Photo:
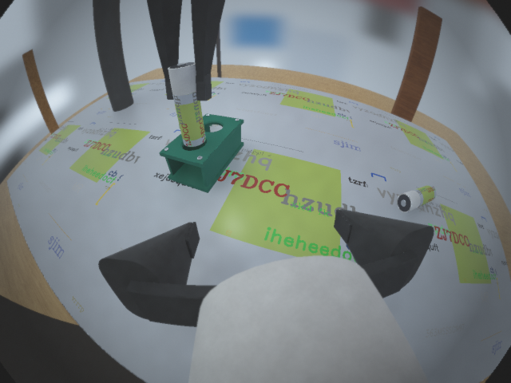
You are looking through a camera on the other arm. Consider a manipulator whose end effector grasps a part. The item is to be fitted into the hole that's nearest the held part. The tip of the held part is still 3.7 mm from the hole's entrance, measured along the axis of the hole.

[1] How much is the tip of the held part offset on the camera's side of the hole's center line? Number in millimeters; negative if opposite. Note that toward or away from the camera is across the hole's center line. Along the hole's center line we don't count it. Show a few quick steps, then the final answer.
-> Tip at (194, 140), hole at (193, 142)
Gap along the axis ≈ 3.7 mm
Pushed straight in, it lands at (195, 143)
Its miss has a component of 1.4 px closer to the camera
Scale that way ≈ 0.56 px/mm
Offset = 1.4 / 0.56 = 2.5 mm
So: +2.5

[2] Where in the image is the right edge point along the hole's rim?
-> (205, 140)

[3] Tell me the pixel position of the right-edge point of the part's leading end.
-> (205, 138)

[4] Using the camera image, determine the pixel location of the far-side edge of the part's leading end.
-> (193, 134)

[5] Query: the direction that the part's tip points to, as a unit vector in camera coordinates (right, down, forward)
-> [-0.01, 0.66, 0.75]

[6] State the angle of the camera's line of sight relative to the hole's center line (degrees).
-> 58 deg
